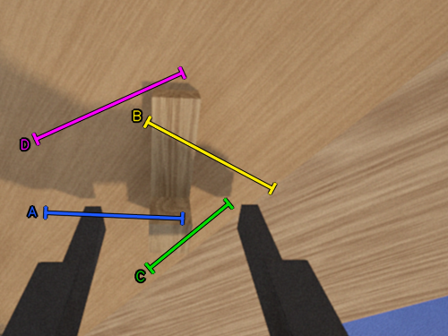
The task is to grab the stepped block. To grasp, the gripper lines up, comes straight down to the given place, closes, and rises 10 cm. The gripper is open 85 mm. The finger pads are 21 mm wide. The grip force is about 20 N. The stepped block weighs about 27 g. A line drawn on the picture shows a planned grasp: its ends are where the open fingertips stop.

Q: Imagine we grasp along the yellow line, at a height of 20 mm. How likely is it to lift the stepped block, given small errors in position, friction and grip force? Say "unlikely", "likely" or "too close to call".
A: unlikely
